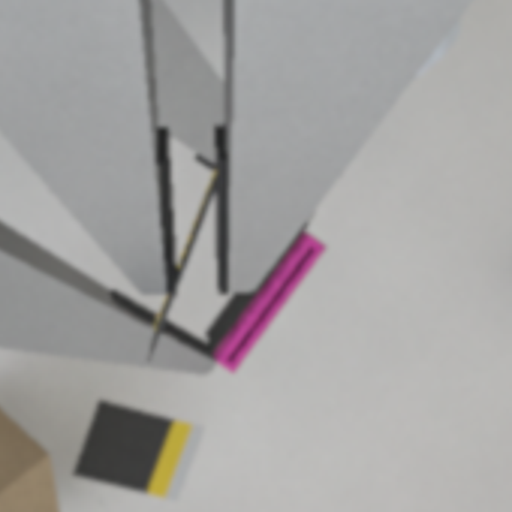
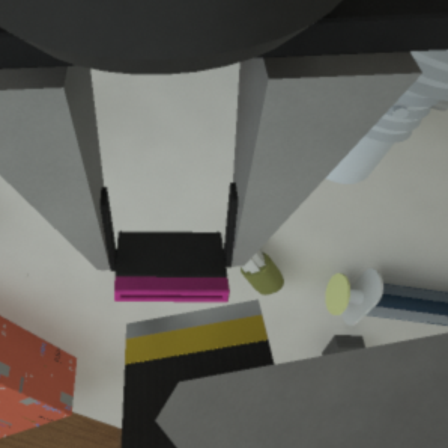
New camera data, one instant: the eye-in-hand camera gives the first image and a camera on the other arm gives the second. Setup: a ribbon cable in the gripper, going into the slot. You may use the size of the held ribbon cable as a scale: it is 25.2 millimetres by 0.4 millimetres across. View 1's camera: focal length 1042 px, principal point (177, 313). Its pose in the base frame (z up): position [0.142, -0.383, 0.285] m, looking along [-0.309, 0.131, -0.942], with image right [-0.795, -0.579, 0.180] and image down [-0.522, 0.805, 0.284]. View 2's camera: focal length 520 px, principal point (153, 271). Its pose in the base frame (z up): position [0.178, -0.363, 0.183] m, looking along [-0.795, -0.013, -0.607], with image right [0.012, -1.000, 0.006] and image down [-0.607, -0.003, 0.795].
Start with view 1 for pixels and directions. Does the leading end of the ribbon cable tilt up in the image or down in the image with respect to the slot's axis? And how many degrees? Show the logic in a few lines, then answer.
Leading end at (186, 244)
30 mm back along its center line: (185, 264)
If it were straight, that would be at (203, 278)
The difference has a component of 14.3 px up in the image
At about 7.77 px/mm, that's 14.3 / 7.77 = 1.8 mm
Its rear end leans asin(1.8 / 30) = 3° that way, so its leading end points down in the image
Answer: Down, 3°
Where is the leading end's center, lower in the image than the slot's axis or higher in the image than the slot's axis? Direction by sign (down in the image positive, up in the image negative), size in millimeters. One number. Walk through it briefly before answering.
Leading end at (186, 244), slot at (271, 304)
Gap along the axis ≈ 24.8 mm
Pushed straight in, it lands at (176, 223)
Its miss has a component of 82.3 px up in the image
Scale that way ≈ 5.47 px/mm
Offset = 82.3 / 5.47 = 15.0 mm
Answer: -15.0
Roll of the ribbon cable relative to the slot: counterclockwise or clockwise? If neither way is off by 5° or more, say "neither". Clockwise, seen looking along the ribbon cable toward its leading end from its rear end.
Counterclockwise
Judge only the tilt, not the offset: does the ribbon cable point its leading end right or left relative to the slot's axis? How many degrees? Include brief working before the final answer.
Leading end at (186, 244)
30 mm back along its center line: (185, 264)
If it were straight, that would be at (203, 278)
The difference has a component of 18.5 px left
At about 7.86 px/mm, that's 18.5 / 7.86 = 2.4 mm
Its rear end leans asin(2.4 / 30) = 5° that way, so its leading end points right
Answer: Right, 5°
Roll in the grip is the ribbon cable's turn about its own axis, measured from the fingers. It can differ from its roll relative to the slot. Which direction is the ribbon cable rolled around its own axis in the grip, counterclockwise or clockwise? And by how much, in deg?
Clockwise, 23°
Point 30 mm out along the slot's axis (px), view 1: (300, 344)
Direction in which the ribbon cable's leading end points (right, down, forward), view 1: [0.01, -0.15, 0.99]
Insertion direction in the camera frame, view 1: [-0.06, -0.21, 0.98]
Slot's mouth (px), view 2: (171, 297)
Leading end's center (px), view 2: (191, 312)
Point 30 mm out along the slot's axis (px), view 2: (175, 402)
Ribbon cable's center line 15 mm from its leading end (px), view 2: (197, 375)
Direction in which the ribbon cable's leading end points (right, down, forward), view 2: [-0.01, -0.63, 0.78]
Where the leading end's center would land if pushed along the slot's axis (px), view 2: (185, 227)
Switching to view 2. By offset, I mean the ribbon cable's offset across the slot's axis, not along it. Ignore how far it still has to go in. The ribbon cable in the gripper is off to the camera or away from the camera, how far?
To the camera, 22.6 mm.
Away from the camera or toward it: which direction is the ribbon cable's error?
Toward the camera.
